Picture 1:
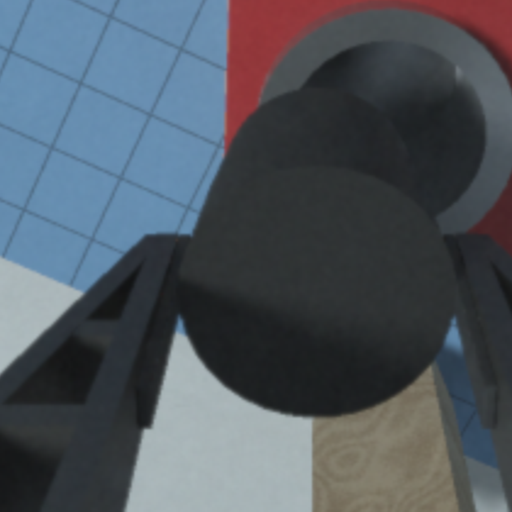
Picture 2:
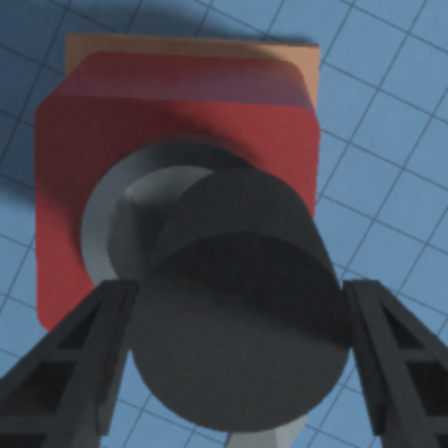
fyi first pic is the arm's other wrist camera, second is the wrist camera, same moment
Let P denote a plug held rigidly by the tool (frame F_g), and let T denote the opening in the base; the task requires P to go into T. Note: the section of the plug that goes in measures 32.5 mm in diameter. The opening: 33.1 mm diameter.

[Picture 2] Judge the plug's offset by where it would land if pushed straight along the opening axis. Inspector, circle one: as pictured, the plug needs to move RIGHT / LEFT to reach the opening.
Left
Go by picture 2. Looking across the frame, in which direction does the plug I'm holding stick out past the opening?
To the right.
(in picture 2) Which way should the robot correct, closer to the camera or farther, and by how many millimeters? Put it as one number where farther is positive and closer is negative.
+5 mm
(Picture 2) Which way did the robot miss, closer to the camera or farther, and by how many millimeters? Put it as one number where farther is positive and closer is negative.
-5 mm
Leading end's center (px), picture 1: (316, 176)
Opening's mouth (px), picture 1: (386, 137)
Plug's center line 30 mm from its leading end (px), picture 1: (316, 261)
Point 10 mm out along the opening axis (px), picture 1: (390, 159)
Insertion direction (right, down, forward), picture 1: [0.00, -0.26, 0.97]
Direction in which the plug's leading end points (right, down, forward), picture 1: [0.00, -0.26, 0.97]
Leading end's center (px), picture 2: (240, 238)
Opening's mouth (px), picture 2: (185, 241)
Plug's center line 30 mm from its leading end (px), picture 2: (240, 307)
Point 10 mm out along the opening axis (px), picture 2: (182, 261)
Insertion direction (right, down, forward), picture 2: [0.00, -0.26, 0.97]
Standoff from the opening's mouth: 0.007 m
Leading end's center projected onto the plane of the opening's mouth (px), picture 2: (240, 224)
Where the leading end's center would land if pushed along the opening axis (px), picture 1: (316, 159)
